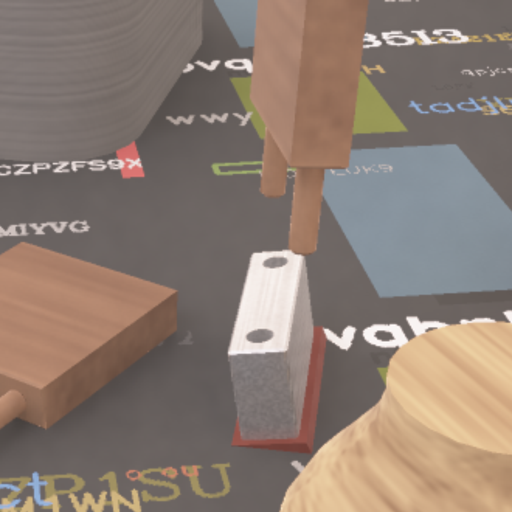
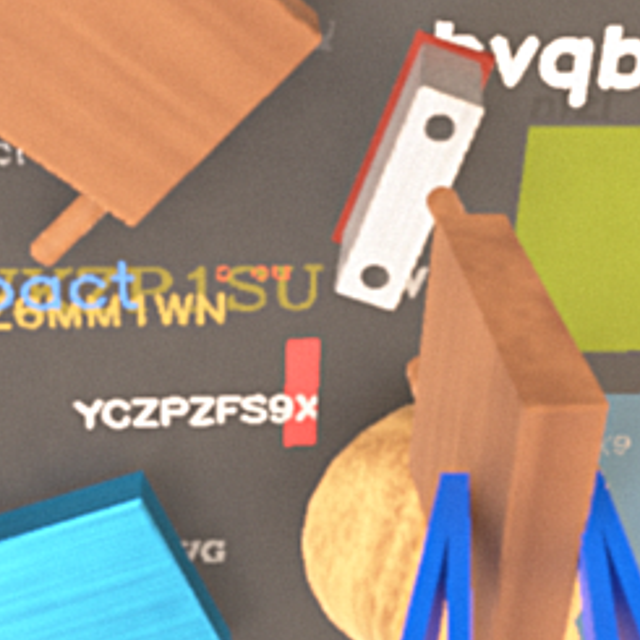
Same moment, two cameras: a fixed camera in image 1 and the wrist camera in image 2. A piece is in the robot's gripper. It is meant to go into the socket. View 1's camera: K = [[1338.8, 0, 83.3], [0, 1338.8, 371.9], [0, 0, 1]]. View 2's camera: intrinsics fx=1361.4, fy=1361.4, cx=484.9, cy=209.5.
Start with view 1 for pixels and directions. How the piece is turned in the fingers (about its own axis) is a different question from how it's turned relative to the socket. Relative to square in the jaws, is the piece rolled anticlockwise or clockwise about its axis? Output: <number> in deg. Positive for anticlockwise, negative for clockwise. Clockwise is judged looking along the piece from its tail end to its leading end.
-8
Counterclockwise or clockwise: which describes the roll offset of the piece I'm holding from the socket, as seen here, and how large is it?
Counterclockwise, 15°.
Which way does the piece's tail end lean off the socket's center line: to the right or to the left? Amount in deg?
12° right
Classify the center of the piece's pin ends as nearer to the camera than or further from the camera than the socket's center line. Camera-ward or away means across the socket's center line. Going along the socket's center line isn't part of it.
Nearer
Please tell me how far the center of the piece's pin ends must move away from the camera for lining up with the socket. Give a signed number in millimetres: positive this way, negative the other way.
3.3
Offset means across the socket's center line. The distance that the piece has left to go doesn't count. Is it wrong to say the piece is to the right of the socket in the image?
No
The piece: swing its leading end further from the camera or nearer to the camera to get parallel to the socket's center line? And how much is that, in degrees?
4° further
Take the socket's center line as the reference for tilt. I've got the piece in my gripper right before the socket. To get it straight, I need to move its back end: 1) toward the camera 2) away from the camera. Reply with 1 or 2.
1
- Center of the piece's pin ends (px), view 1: (286, 222)
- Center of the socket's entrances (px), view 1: (267, 297)
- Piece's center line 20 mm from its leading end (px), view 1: (298, 97)
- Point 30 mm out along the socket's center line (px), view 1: (244, 127)
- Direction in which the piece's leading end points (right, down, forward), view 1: [-0.03, 0.89, 0.45]
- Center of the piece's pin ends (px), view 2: (430, 284)
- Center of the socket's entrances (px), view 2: (406, 204)
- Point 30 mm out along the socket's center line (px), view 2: (398, 321)
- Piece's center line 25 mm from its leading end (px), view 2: (472, 389)
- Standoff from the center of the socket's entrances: 14.6 mm
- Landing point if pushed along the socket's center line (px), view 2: (432, 231)
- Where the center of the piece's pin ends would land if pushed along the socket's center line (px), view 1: (296, 302)
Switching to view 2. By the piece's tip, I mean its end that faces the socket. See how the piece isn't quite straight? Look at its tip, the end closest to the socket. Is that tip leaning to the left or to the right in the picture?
Left
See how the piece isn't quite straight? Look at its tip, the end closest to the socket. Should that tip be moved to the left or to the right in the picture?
Right
